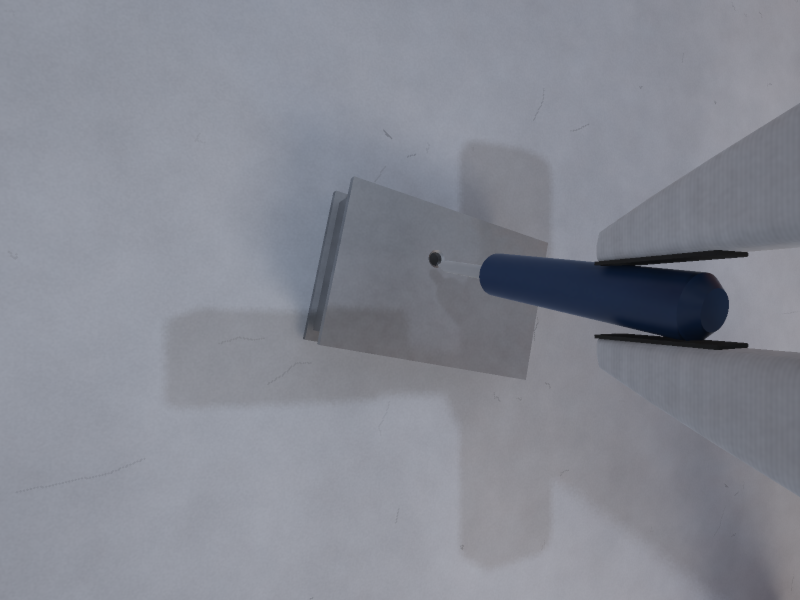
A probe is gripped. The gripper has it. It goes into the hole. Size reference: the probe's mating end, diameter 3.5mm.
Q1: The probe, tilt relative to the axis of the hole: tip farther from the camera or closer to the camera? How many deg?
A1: Farther, 2°

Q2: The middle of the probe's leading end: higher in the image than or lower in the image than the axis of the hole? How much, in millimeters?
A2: Lower, 2.0 mm

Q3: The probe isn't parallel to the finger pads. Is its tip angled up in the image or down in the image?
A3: Up

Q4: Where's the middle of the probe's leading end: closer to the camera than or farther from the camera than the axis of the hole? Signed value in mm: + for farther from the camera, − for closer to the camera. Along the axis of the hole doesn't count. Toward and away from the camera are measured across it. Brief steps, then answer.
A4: Tip at [438, 265], hole at [436, 258]
Gap along the axis ≈ 9.0 mm
Pushed straight in, it lands at [424, 267]
Its miss has a component of 13.3 px closer to the camera
Scale that way ≈ 2.74 px/mm
Offset = 13.3 / 2.74 = 4.9 mm
=> -4.9

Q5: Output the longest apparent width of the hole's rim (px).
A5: 14 px

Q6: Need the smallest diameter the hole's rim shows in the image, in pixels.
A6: 12 px

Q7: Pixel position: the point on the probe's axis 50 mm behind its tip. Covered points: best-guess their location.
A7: [562, 285]

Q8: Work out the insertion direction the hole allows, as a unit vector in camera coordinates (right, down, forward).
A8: [-0.42, 0.00, 0.91]

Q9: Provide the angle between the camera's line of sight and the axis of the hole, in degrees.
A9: 30°

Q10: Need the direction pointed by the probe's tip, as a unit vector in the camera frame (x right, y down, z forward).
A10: [-0.41, -0.15, 0.90]

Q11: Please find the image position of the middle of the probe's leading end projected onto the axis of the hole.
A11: [451, 256]
